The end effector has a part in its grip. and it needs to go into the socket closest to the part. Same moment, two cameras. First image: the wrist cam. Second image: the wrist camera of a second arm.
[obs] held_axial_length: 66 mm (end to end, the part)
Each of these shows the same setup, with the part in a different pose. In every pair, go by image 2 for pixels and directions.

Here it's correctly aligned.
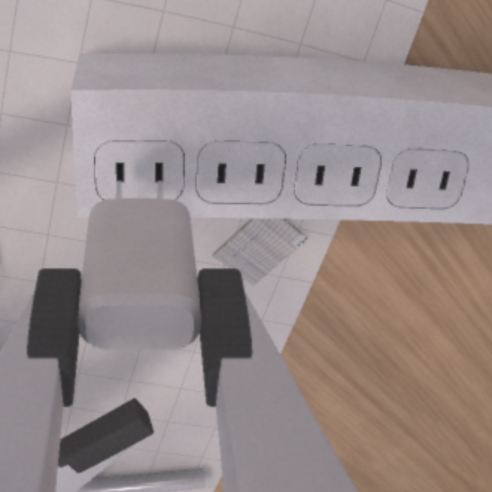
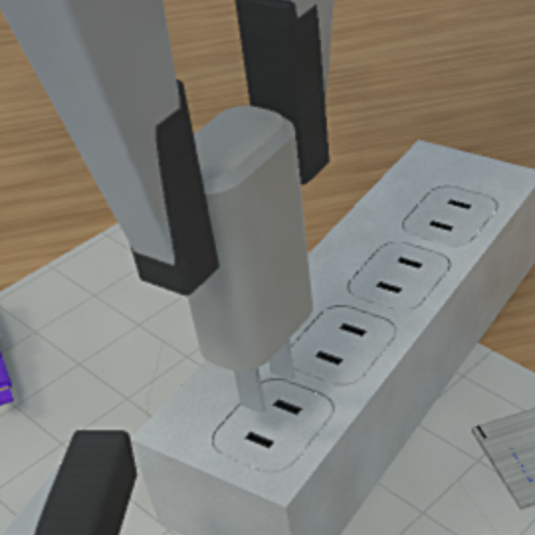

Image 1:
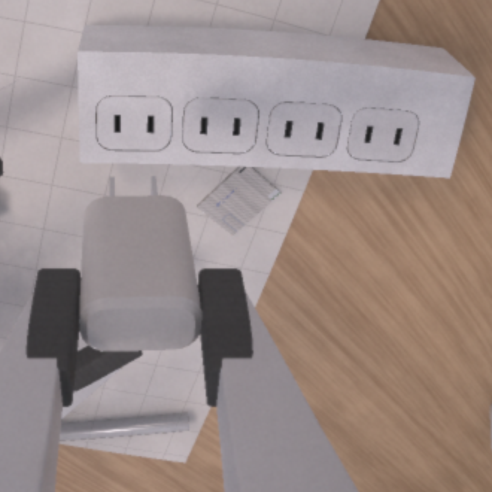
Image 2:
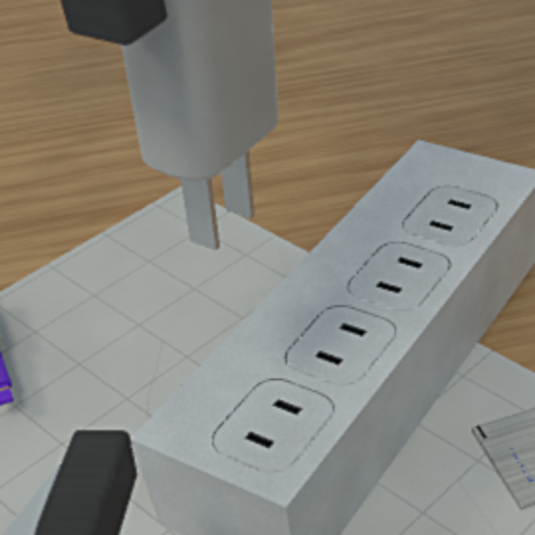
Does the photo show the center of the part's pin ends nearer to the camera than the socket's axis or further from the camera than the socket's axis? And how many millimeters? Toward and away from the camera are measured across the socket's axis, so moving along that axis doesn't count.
further, 2.9 mm
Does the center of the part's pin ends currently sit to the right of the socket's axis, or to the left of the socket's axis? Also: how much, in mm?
left, 3.6 mm
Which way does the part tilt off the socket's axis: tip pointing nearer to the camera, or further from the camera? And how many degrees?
nearer, 0.3 degrees
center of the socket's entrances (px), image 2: [273, 423]
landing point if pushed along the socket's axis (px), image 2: [258, 417]

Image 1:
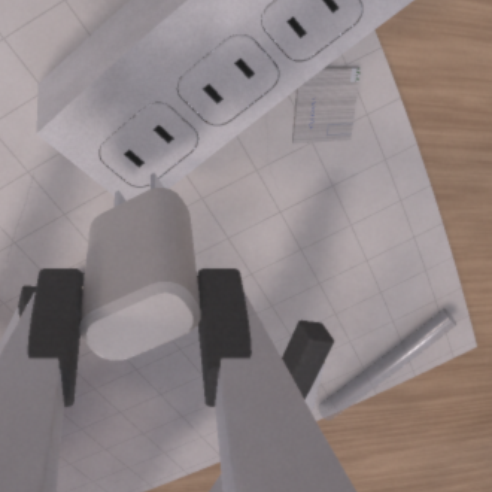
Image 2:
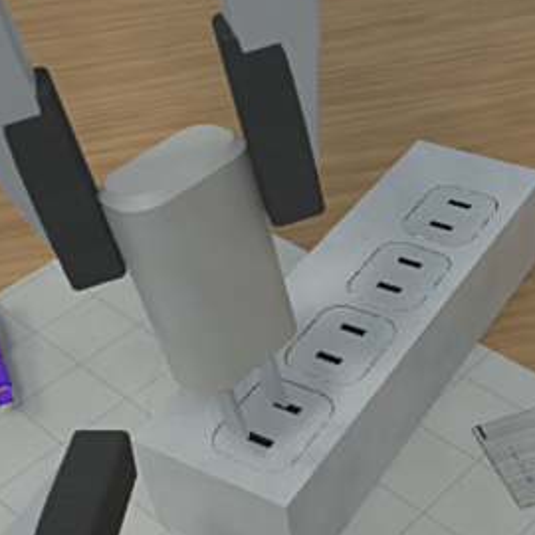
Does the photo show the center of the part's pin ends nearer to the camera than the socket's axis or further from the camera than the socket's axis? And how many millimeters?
nearer, 8.8 mm
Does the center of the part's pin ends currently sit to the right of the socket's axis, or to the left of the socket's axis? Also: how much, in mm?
left, 3.2 mm
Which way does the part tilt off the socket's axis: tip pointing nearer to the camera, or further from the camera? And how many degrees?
nearer, 4.5 degrees
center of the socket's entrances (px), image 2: [273, 423]
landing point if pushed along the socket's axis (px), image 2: [265, 451]

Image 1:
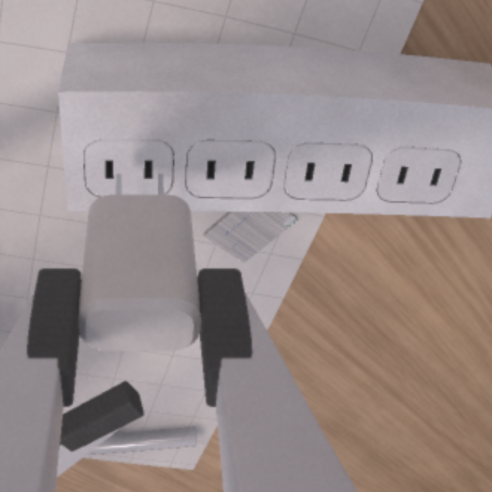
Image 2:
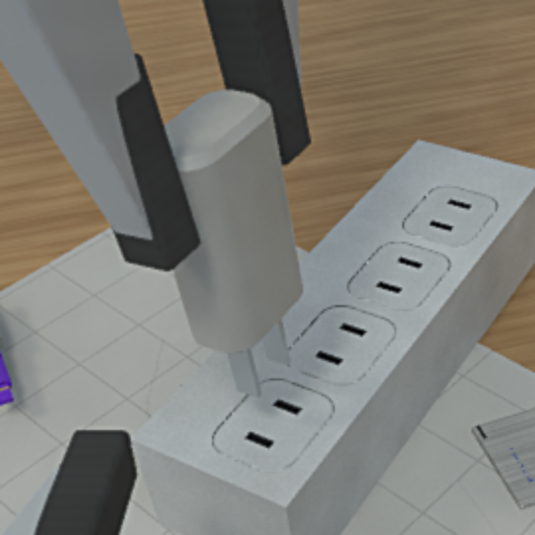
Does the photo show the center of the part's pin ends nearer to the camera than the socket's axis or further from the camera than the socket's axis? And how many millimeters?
further, 4.9 mm
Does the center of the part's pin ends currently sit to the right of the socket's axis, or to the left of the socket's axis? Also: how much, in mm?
left, 0.3 mm
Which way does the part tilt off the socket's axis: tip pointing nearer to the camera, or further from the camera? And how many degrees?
nearer, 2.4 degrees
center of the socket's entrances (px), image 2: [273, 423]
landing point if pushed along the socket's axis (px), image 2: [270, 409]

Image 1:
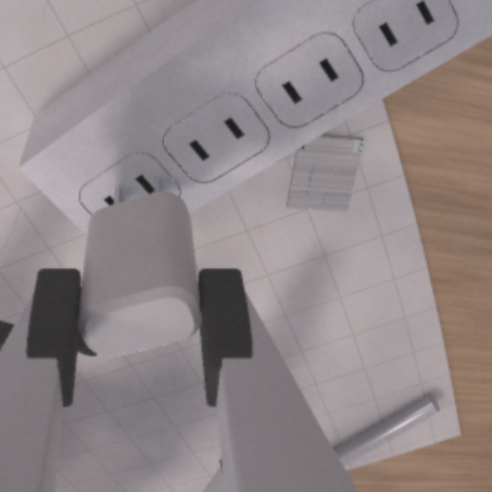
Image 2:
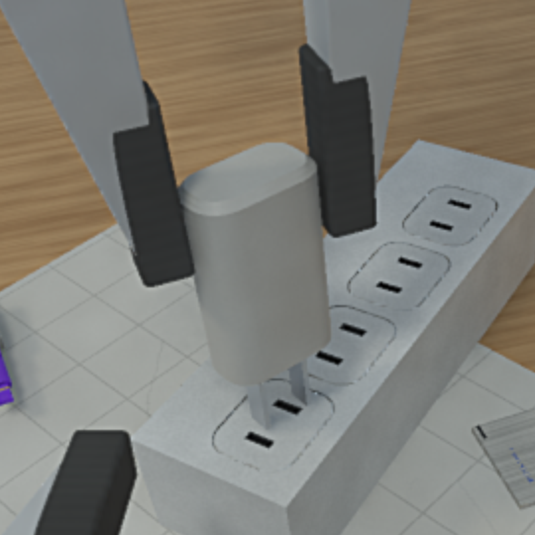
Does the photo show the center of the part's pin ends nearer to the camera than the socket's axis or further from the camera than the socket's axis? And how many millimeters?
further, 3.1 mm
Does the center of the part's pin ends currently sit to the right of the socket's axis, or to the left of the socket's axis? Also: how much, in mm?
right, 2.5 mm
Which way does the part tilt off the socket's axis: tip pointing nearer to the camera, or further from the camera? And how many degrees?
nearer, 3.0 degrees
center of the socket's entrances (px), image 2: [273, 423]
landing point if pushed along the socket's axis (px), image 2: [282, 413]
